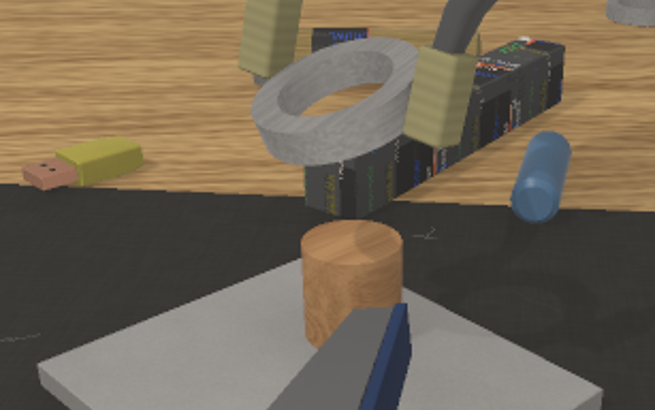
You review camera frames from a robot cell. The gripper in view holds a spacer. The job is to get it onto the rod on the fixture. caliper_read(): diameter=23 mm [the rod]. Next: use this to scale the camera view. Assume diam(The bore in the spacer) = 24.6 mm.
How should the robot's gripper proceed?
Swing the spacer's top 18.2 degrees right and 8.7 degrees away from the camera, pivoting on its leading end. Move the spacer 10.2 mm away from the camera. Then guide it straight on.
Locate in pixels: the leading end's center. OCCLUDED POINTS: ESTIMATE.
[348, 115]
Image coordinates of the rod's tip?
[351, 241]
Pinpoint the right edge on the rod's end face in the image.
[401, 240]
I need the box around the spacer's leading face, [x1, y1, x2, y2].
[265, 69, 431, 166]
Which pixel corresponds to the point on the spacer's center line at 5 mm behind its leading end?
[339, 94]
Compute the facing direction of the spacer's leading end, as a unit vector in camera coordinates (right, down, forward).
[0.25, 0.76, 0.60]
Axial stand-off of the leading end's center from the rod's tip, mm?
33.9 mm
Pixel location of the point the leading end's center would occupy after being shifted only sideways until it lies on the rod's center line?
[348, 98]
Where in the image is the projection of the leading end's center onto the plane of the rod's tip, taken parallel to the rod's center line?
[351, 262]
